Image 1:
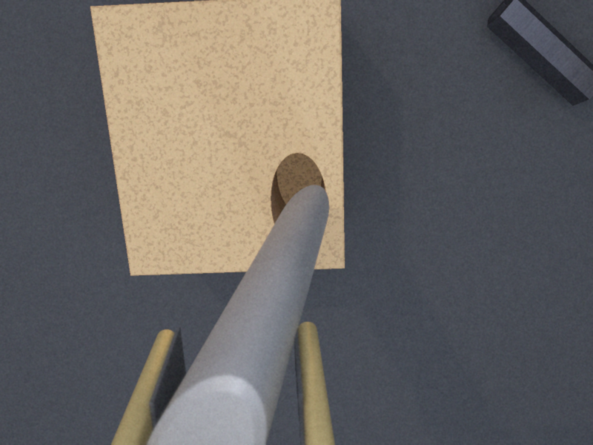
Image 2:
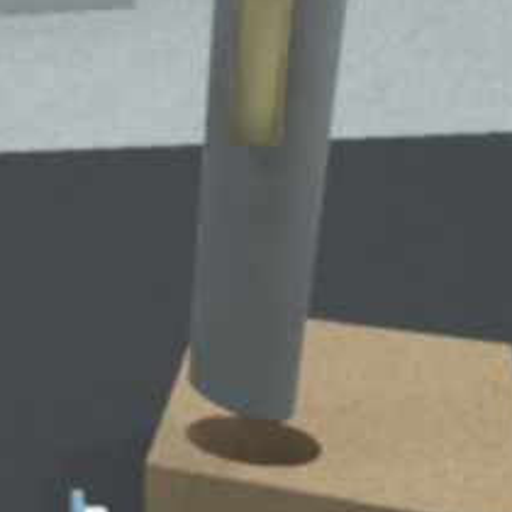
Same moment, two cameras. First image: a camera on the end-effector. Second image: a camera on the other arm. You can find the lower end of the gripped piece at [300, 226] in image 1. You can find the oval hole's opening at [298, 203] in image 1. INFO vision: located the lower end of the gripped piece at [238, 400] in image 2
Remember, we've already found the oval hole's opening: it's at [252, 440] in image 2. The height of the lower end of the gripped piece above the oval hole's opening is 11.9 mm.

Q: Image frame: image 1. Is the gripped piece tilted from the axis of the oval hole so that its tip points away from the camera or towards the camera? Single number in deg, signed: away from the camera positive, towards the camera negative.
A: 0

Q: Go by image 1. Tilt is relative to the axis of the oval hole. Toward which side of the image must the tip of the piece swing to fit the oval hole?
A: Left

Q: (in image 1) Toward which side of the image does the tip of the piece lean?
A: Right

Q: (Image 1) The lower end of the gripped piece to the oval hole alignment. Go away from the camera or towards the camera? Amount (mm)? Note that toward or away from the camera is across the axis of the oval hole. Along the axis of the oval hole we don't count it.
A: Towards, 3.9 mm

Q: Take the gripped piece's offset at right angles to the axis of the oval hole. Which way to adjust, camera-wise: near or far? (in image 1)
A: Near.

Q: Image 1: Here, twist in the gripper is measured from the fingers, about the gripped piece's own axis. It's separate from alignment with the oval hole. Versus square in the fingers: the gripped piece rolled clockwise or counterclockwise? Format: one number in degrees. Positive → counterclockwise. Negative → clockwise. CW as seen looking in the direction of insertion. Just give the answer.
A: -27

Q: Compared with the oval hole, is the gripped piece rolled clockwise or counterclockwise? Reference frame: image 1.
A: Clockwise

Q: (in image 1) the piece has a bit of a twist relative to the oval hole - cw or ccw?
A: cw
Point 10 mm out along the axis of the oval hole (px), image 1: [298, 212]
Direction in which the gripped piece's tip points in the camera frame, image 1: [0.15, -0.30, 0.94]
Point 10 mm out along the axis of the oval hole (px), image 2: [255, 408]
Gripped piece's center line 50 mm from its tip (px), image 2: [258, 197]
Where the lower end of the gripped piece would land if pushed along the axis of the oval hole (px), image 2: [235, 438]
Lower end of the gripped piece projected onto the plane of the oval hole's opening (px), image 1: [300, 215]

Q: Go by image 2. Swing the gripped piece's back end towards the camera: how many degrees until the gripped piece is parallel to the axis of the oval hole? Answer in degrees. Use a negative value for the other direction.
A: 8
